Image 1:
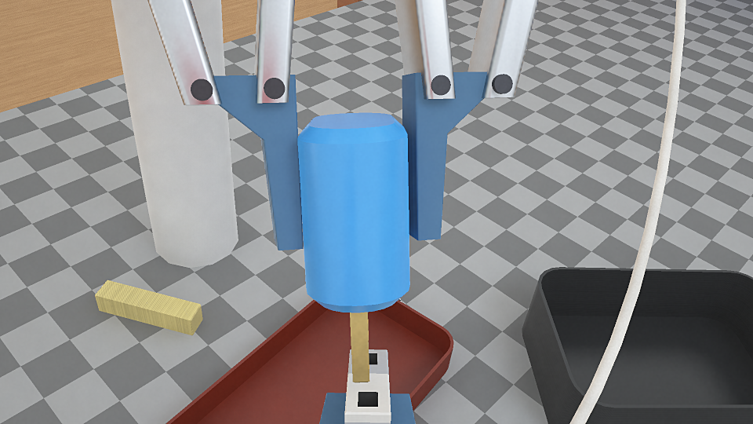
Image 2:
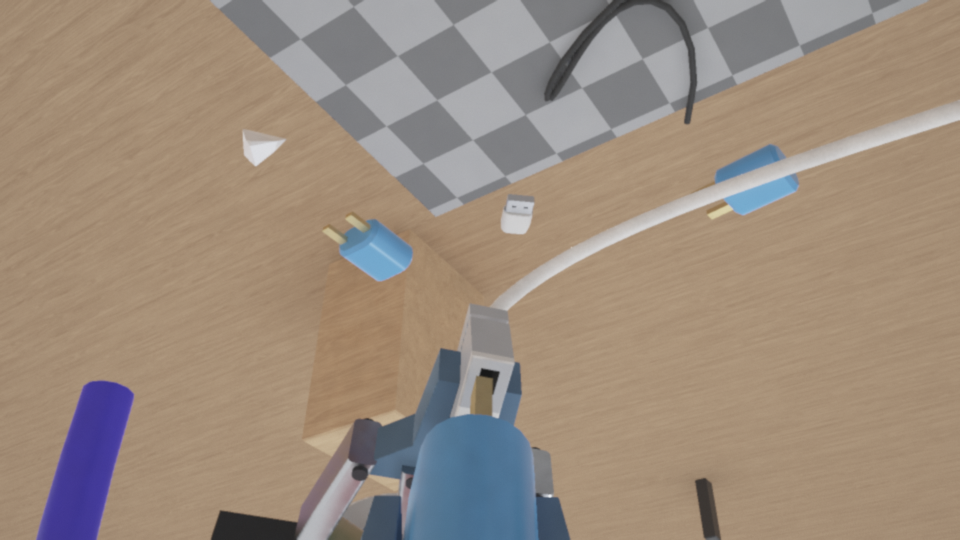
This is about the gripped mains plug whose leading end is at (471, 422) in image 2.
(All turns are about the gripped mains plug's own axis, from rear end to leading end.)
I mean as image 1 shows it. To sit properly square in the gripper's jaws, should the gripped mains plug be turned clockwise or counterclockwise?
counterclockwise
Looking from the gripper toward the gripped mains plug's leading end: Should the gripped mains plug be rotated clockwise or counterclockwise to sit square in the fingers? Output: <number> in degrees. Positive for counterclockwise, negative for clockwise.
+12
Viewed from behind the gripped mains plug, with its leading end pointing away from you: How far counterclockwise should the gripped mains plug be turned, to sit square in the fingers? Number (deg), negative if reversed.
+12
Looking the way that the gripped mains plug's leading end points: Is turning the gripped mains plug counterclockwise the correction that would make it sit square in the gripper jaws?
yes
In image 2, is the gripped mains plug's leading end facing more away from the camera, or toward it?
away
